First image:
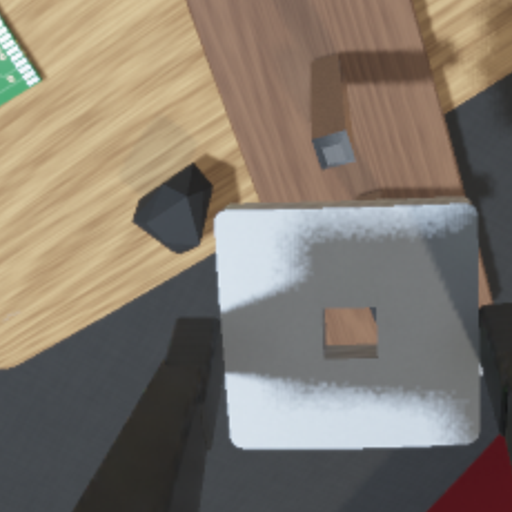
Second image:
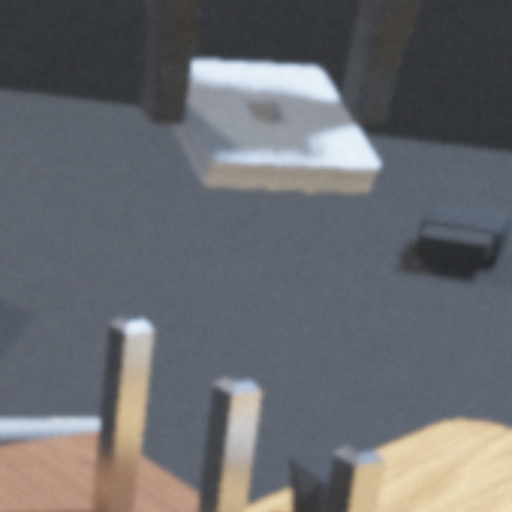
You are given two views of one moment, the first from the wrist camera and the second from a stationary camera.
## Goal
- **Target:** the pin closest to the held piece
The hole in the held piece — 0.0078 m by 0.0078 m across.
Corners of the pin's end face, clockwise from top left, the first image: [322, 148], [340, 143], [345, 159], [327, 164]
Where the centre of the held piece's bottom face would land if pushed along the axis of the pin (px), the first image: [339, 166]
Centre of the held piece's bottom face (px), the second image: [258, 138]
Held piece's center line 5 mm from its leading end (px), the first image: [350, 331]
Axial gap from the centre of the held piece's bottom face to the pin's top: 51.9 mm
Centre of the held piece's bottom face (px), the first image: [351, 320]
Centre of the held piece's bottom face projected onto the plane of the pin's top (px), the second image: [228, 374]
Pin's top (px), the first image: [334, 154]
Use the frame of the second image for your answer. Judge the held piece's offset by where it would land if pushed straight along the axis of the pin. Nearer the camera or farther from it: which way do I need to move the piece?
Nearer the camera.
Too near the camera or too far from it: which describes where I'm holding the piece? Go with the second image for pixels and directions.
Too far from it.
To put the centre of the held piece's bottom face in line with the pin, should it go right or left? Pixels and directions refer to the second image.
Right
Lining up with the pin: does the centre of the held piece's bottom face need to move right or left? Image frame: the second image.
Right
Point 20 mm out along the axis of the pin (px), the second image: [249, 290]
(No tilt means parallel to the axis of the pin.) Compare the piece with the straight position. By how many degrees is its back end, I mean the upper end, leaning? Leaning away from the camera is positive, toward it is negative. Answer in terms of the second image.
-16°
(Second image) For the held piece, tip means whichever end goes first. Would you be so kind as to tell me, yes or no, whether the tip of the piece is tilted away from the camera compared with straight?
Yes
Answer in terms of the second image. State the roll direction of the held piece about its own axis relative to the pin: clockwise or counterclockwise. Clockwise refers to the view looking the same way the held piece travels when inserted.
Clockwise
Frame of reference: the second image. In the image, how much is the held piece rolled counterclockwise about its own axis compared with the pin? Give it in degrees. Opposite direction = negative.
-14
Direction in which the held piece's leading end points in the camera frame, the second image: [-0.17, 0.71, 0.68]
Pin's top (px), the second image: [237, 379]
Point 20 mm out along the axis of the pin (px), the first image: [337, 202]
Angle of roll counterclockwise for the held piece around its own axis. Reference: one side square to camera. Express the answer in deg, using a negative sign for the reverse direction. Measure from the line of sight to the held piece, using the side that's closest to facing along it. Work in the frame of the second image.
29
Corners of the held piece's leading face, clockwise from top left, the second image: [149, 84], [310, 93], [371, 194], [202, 187]
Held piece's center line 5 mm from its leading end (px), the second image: [265, 117]
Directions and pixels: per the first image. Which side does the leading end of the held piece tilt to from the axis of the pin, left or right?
Right
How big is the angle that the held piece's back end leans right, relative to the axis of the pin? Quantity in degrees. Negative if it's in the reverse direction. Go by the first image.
-4
